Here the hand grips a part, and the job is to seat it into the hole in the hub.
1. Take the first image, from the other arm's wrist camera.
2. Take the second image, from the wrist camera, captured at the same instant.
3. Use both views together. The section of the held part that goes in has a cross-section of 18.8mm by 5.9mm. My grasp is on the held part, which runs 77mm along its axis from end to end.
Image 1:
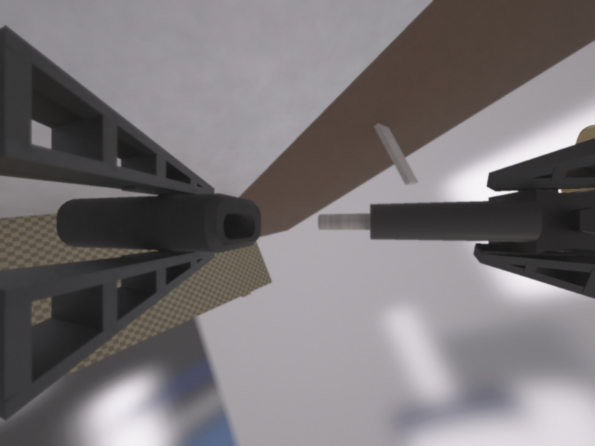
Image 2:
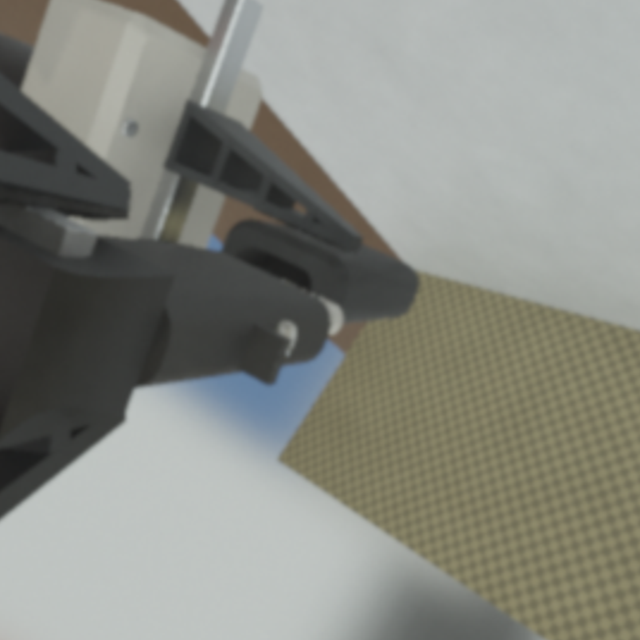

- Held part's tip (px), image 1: (322, 222)
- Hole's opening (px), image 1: (241, 226)
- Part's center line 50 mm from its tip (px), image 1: (471, 221)
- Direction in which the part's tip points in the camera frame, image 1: [-0.96, 0.01, 0.30]
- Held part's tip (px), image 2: (302, 305)
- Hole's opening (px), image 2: (271, 273)
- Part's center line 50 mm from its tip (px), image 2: (126, 303)
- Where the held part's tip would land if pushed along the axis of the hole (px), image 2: (349, 303)
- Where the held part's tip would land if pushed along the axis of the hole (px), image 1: (265, 222)
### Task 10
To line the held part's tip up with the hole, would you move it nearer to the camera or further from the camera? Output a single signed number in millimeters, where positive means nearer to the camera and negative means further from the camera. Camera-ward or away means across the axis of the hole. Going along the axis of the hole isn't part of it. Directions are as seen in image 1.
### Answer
20.5
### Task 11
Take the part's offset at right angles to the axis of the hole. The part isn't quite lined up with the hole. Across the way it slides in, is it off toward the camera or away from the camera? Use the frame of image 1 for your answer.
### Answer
away
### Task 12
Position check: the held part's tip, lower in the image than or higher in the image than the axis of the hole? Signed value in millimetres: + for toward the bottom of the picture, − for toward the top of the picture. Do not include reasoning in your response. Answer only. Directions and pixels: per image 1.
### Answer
-1.5
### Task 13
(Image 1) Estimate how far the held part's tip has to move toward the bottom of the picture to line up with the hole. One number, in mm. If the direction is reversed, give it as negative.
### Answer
1.5
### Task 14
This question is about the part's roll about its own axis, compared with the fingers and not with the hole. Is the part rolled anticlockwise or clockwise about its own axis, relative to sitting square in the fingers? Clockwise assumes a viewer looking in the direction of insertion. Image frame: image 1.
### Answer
Clockwise
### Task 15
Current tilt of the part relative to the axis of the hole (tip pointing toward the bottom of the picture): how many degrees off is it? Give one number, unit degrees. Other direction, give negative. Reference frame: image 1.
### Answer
0
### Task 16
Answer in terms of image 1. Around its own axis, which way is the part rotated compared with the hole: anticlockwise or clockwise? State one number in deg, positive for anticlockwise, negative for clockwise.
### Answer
1
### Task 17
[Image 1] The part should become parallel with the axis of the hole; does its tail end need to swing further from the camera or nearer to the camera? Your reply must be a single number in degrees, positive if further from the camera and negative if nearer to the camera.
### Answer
2
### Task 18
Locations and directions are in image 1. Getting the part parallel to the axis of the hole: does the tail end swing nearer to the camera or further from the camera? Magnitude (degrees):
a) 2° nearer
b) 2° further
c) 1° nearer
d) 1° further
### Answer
b
